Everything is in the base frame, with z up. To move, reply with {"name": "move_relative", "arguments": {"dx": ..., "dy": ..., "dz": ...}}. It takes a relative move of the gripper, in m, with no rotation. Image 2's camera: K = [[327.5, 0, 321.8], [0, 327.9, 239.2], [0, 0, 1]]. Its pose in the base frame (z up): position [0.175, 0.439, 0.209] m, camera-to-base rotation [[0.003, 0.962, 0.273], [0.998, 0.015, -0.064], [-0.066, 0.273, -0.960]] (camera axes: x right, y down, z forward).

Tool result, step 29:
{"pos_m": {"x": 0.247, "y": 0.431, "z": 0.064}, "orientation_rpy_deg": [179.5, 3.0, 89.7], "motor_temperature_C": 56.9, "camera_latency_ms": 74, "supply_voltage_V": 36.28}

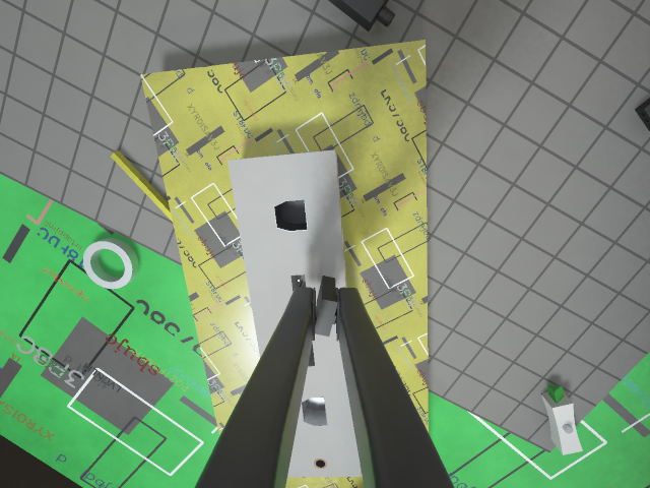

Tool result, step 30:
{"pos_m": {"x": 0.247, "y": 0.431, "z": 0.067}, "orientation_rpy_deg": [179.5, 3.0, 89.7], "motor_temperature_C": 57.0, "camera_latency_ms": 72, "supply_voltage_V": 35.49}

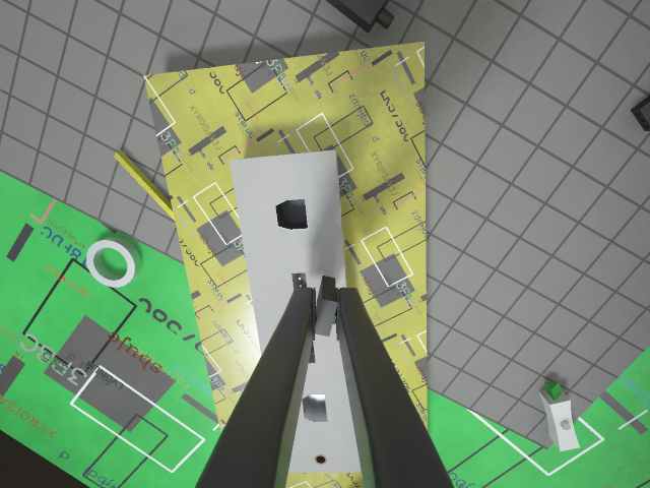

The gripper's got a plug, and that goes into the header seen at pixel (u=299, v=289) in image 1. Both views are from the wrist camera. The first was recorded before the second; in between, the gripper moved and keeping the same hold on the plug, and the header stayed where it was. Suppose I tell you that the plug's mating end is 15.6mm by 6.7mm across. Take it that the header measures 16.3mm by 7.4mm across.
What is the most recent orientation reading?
[179.5, 3.0, 89.7]
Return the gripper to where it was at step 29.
{"name": "move_relative", "arguments": {"dx": 0.000, "dy": 0.000, "dz": -0.003}}
